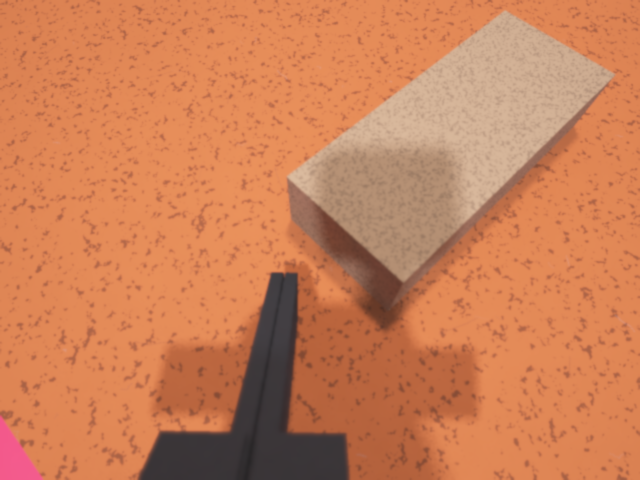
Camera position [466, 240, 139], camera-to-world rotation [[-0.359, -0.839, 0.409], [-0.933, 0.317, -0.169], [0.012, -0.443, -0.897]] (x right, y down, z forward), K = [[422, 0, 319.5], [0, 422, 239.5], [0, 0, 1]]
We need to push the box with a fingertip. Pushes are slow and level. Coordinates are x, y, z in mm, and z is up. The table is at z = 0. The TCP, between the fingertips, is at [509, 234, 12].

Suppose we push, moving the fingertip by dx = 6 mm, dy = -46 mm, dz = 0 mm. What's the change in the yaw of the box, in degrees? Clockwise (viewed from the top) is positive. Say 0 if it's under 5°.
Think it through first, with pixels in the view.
The push goes from [285, 294] to [407, 231].
In the view, it goes mostly right.
The center of mass is at [451, 147].
The push's line passes below the center of mass.
Pushing right, below the center of mass, turns it counterclockwise.
Answer: -8
